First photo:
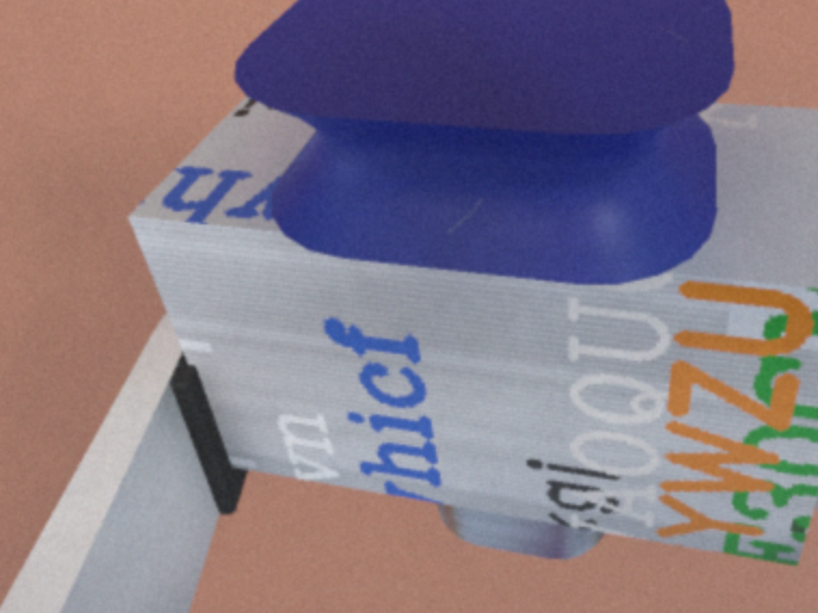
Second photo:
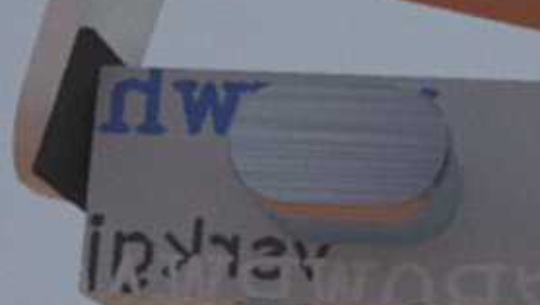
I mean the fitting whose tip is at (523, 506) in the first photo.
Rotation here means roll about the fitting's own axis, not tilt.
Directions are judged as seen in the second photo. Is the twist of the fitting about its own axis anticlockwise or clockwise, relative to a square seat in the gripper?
anticlockwise
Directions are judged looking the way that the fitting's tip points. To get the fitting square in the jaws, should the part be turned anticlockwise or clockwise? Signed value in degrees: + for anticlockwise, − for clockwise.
13
